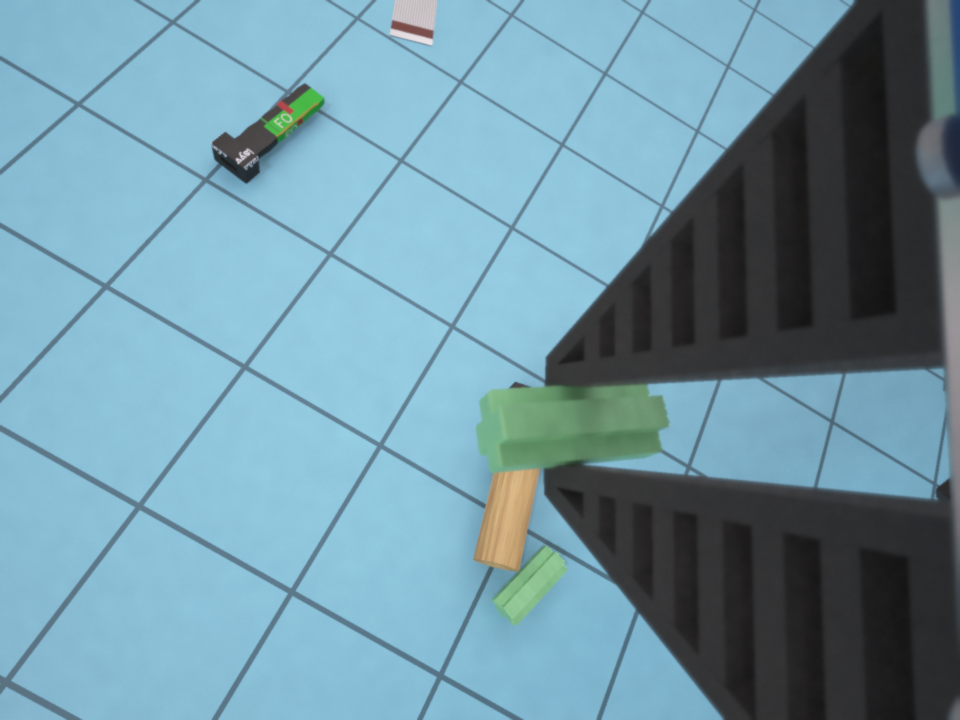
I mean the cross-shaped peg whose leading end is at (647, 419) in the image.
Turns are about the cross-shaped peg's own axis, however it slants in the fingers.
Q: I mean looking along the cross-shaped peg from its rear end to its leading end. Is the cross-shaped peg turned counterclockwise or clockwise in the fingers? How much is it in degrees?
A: counterclockwise, 14.7°

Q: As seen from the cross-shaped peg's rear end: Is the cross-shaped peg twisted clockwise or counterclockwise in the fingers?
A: counterclockwise
